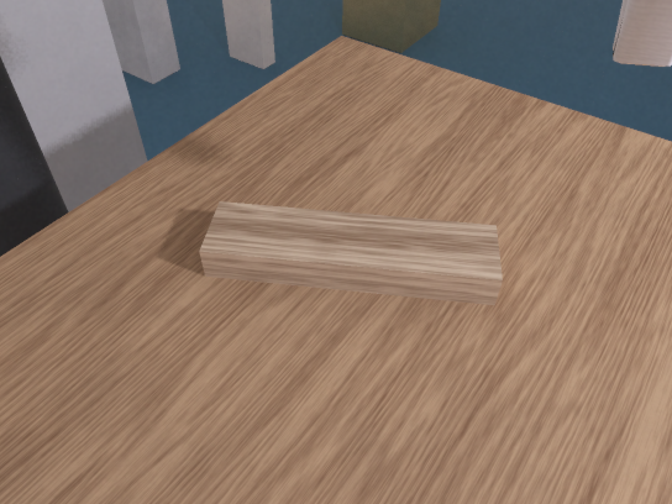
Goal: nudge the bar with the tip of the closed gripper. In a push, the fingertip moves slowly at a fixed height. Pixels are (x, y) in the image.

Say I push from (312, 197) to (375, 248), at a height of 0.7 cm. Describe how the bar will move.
It slides, and turns clockwise by about 10° (seen from above).
